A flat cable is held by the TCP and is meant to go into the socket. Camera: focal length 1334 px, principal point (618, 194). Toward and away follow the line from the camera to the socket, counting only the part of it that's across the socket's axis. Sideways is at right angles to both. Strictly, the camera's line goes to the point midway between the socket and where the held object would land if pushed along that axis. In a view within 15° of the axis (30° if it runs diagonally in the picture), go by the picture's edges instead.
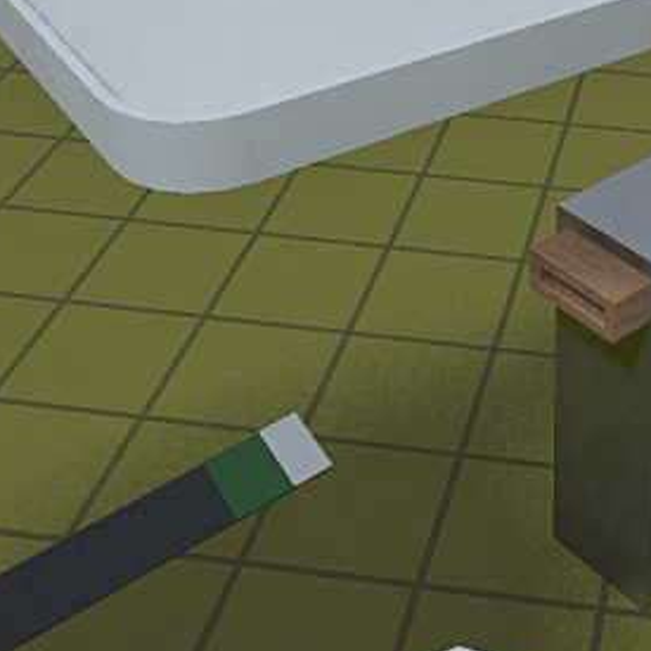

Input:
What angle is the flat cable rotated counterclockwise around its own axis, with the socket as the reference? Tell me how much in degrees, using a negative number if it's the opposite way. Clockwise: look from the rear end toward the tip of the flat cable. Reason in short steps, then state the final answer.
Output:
Across its tip, its midline runs from (295, 413) to (332, 466)
Matched to the socket, that would run from (295, 414) to (332, 465)
So it's rolled about 2° clockwise
Answer: -2
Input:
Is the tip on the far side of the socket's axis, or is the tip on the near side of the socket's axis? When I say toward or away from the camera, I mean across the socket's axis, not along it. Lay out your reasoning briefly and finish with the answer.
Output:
Tip at (313, 439), socket at (570, 295)
Gap along the axis ≈ 29.2 mm
Pushed straight in, it lands at (533, 314)
Its miss has a component of 41.4 px to the far side
Scale that way ≈ 4.89 px/mm
Offset = 41.4 / 4.89 = 8.5 mm
Answer: Far side
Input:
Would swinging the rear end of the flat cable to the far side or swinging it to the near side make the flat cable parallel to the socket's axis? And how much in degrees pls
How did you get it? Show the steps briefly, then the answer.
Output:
If it were straight, the flat cable would be seen about 69° from end-on
It's seen about 82° from end-on
Its rear end leans 82 - 69 = 13° to the far side, so its tip points to the near side
Answer: Near side, 13 deg
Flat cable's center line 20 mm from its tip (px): (120, 547)
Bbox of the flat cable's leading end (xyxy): [295, 411, 333, 468]
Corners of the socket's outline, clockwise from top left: (539, 267), (602, 309), (601, 323), (539, 282)
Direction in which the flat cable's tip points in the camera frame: [0.81, -0.43, 0.40]
